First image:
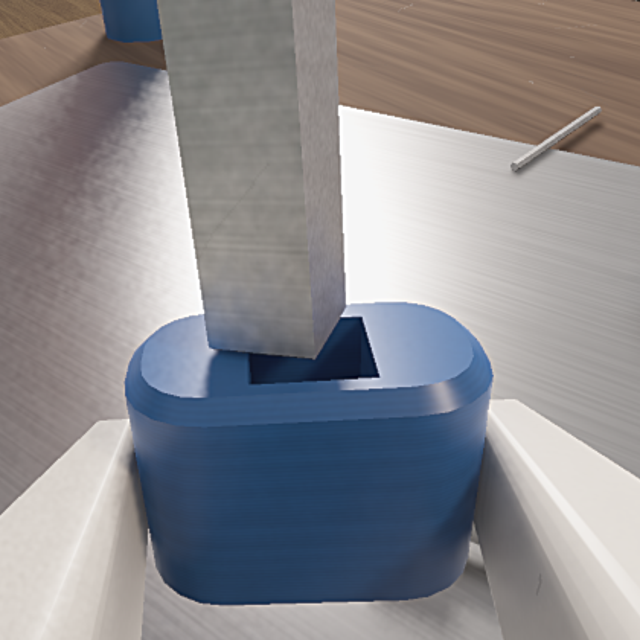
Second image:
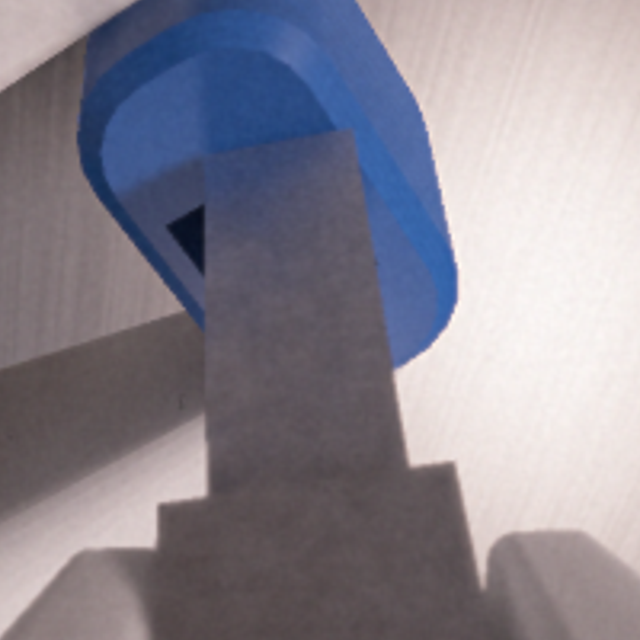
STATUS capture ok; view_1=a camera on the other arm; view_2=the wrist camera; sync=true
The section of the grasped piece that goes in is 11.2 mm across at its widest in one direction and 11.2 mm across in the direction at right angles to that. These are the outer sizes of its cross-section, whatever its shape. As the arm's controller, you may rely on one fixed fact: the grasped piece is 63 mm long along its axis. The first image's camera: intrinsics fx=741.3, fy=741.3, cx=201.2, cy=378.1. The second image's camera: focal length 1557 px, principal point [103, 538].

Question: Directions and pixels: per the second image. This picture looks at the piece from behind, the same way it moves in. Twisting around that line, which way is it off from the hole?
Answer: Clockwise.

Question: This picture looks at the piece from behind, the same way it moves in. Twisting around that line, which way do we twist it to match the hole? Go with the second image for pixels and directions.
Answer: Counterclockwise.

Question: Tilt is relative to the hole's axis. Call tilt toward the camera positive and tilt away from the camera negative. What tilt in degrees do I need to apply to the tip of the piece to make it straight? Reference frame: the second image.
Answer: +3°

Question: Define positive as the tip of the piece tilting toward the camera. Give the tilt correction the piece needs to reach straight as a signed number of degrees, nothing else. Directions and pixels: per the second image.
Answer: 3

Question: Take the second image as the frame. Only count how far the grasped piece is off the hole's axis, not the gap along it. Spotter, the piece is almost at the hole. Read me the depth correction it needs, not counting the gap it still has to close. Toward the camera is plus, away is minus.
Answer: -3.8 mm

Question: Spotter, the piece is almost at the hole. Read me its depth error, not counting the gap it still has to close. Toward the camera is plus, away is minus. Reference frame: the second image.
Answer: +3.8 mm

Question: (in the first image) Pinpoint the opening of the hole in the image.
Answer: [308, 348]

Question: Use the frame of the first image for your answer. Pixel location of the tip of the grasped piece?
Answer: [279, 329]

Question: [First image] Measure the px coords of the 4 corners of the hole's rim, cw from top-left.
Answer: [246, 323], [361, 315], [380, 377], [248, 385]

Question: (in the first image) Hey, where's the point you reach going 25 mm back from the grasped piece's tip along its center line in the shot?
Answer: [256, 75]

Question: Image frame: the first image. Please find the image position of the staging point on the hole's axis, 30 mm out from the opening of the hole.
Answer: [302, 22]

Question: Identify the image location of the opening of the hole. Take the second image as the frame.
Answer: [272, 245]

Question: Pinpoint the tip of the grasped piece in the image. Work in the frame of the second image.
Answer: [288, 205]

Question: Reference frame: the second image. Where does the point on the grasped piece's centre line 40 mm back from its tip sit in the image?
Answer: [319, 541]

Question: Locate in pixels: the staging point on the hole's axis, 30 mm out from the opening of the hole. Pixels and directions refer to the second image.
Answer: [289, 496]

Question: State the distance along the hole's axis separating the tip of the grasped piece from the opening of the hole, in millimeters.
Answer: 0.7 mm

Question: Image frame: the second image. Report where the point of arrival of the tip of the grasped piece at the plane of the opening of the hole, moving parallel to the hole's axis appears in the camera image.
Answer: [288, 201]

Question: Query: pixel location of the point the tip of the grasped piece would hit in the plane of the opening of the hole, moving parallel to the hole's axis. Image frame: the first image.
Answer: [279, 335]

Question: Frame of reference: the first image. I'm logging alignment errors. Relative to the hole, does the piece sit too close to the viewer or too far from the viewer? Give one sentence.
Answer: It sits too far from the viewer.

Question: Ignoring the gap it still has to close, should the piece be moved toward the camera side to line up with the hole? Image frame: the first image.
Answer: Yes
